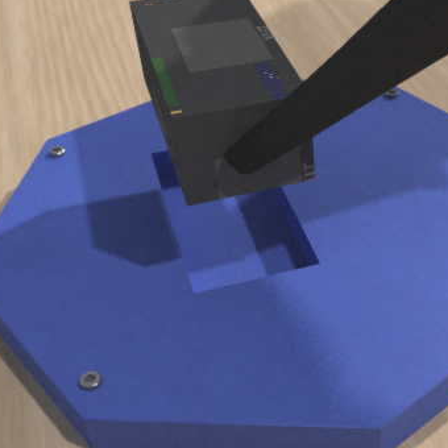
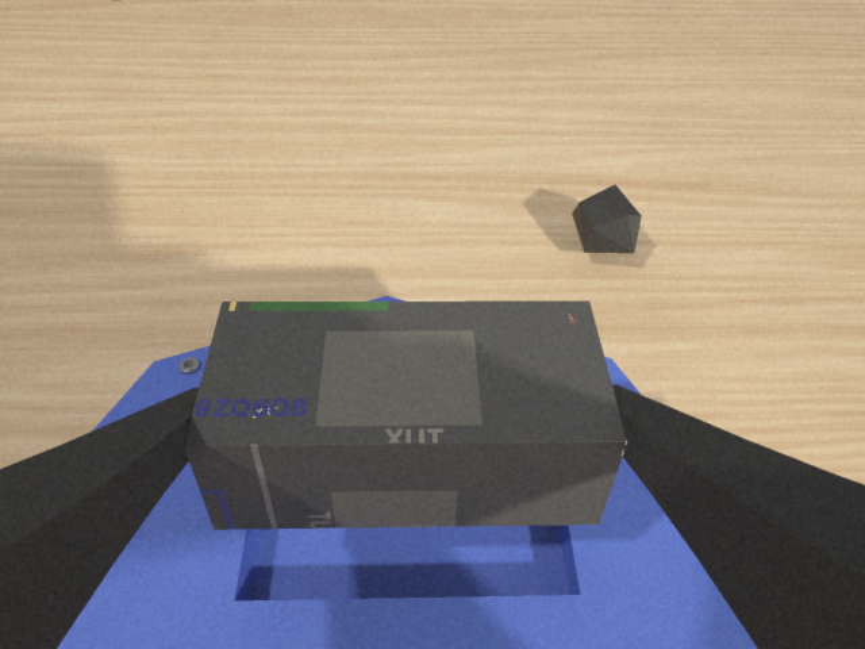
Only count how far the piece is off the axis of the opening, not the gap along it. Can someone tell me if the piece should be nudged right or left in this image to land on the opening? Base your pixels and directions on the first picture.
It should be nudged left.

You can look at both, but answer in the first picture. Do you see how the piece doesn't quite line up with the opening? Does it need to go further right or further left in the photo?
It needs to go further left.
